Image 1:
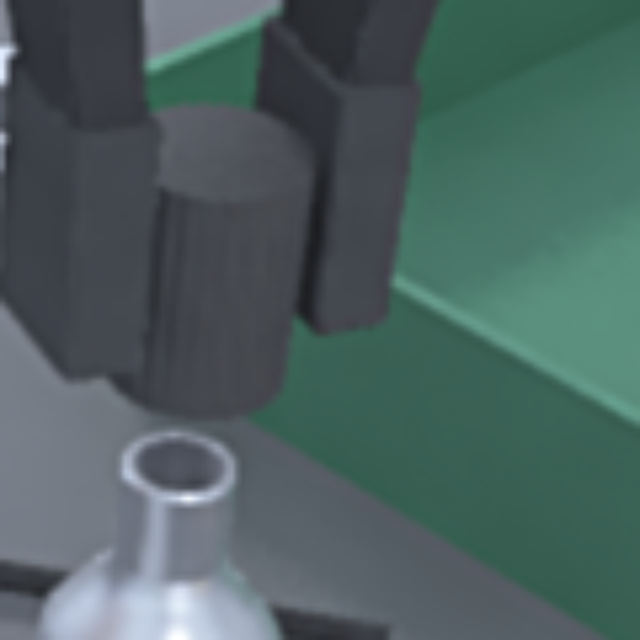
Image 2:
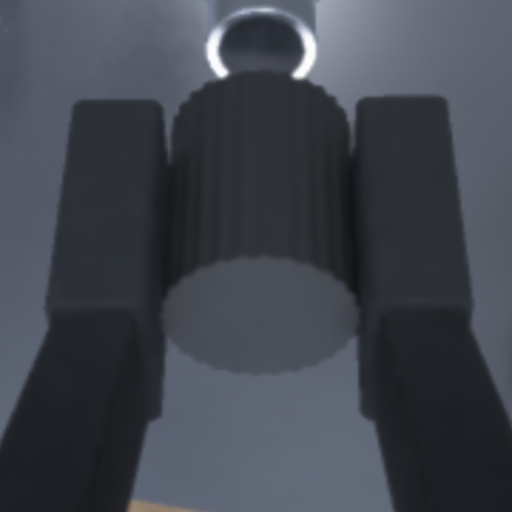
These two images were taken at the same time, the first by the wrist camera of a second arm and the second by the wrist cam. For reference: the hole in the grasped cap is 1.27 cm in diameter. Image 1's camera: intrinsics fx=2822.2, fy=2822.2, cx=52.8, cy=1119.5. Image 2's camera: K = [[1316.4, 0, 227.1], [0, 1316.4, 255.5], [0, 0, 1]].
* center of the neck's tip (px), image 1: (179, 465)
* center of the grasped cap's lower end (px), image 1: (193, 369)
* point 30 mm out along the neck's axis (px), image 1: (212, 181)
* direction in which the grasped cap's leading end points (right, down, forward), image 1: [-0.06, 0.68, 0.73]
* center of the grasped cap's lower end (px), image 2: (260, 135)
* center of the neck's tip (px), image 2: (261, 52)
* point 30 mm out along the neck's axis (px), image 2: (260, 286)
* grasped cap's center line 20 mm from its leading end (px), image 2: (260, 300)
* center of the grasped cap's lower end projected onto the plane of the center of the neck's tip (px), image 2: (261, 56)
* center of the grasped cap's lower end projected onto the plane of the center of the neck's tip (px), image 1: (182, 468)
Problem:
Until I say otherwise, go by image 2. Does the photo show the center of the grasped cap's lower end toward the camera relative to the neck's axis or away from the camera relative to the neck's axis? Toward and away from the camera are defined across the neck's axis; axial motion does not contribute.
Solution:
away
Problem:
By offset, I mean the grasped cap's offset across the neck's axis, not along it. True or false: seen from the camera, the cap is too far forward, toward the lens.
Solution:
False
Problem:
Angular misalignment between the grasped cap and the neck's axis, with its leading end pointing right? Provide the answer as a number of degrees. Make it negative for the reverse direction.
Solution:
0.0
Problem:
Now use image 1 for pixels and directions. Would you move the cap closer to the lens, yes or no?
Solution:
No
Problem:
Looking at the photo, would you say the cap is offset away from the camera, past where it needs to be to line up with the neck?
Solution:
No
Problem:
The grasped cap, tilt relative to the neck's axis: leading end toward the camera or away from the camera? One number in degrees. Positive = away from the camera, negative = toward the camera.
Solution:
-0.3
